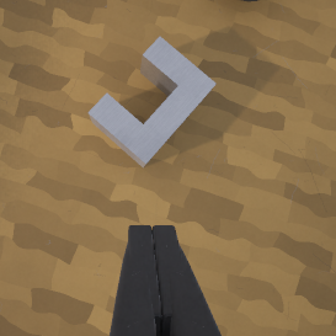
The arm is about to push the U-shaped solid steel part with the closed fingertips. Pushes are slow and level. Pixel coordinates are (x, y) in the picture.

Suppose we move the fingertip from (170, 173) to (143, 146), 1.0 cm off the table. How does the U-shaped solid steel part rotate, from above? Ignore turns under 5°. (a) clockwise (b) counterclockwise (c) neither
a
